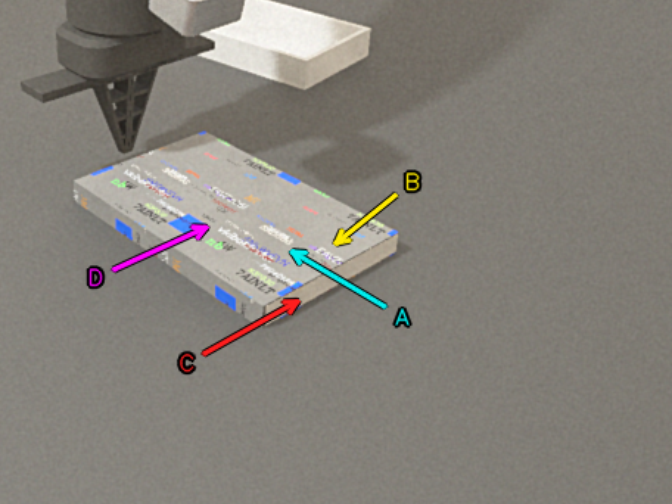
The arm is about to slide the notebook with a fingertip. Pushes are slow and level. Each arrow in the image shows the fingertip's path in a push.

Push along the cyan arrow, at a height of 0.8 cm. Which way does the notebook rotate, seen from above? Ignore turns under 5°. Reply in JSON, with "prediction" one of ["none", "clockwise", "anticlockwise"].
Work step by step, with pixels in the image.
The push goes from [384, 306] to [292, 251].
In the image, it goes mostly left.
The center of mass is at [228, 215].
The push's line passes through the center of mass.
Pushing left, through the center of mass, slides it with almost no turn.
Answer: {"prediction": "none"}
